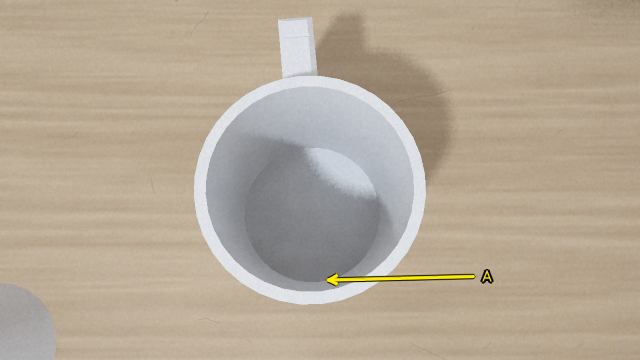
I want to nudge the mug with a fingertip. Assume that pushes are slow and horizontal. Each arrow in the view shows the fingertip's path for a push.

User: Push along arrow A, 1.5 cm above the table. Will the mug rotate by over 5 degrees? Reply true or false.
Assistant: true

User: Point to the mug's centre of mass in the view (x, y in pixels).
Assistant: [310, 188]
